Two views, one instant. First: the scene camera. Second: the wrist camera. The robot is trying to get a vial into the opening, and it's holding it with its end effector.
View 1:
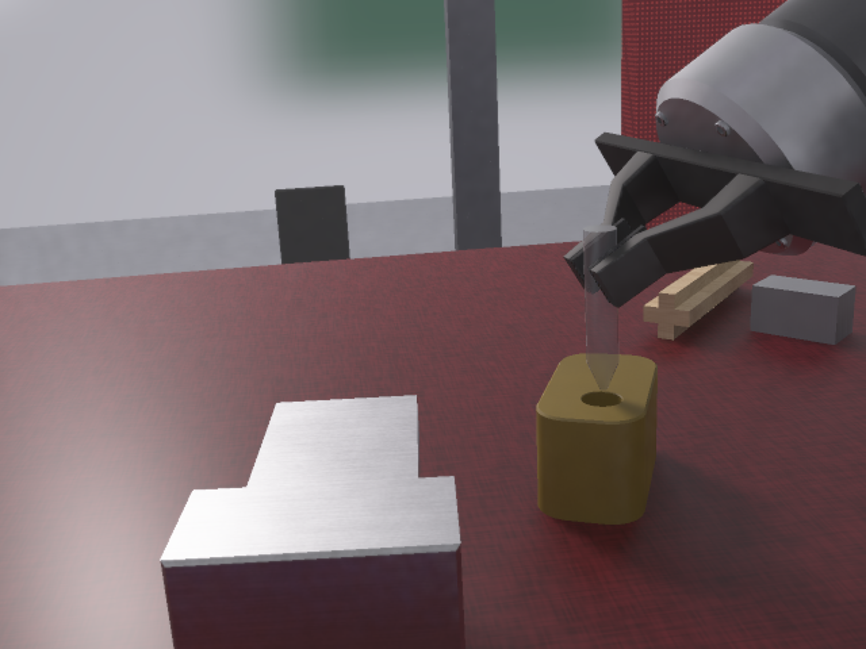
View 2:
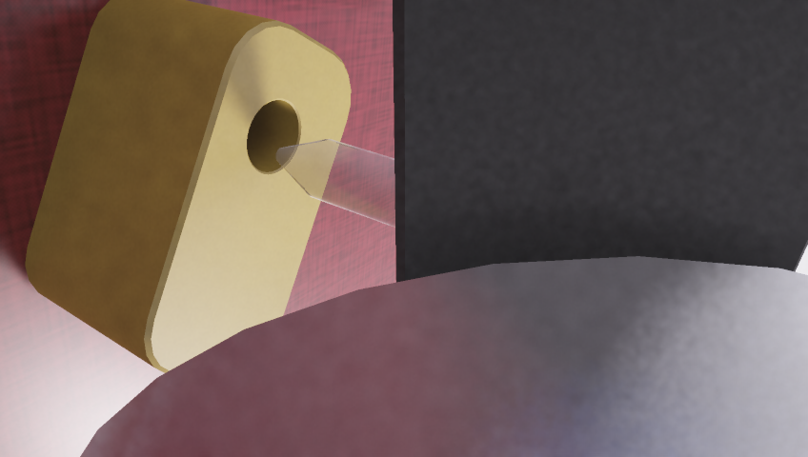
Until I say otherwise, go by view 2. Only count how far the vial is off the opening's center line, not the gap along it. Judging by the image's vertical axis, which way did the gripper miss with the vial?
Down
